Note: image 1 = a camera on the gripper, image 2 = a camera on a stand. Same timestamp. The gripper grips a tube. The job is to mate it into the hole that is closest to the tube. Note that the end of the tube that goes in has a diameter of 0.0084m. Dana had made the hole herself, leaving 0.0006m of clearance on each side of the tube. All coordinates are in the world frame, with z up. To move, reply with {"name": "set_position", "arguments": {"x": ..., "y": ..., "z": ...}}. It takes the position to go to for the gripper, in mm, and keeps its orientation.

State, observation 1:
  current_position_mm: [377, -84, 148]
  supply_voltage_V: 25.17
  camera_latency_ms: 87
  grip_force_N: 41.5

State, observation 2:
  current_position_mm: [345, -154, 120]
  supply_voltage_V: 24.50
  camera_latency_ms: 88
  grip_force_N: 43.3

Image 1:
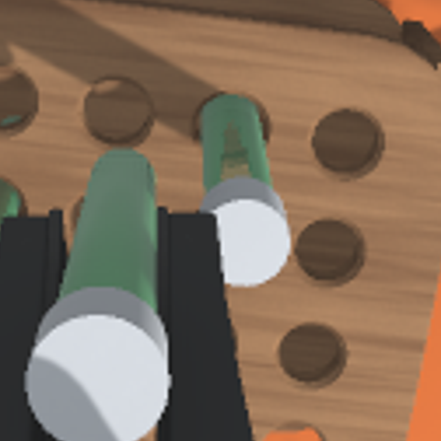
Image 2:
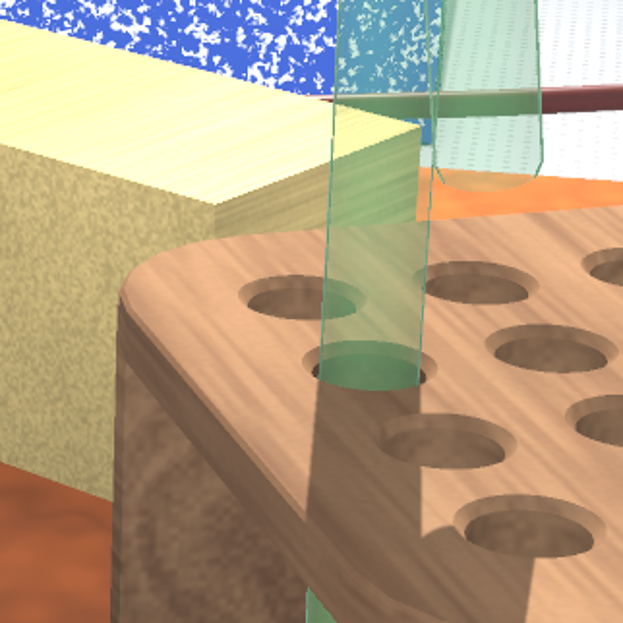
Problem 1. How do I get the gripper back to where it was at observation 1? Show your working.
Now at [345, -154, 120]
Move by [32, 70, 28]
x: 345 + 32 = 377
y: -154 + 70 = -84
z: 120 + 28 = 148
Answer: {"name": "set_position", "arguments": {"x": 377, "y": -84, "z": 148}}

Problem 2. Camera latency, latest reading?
88 ms

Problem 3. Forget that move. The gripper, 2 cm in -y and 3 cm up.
{"name": "set_position", "arguments": {"x": 345, "y": -174, "z": 150}}
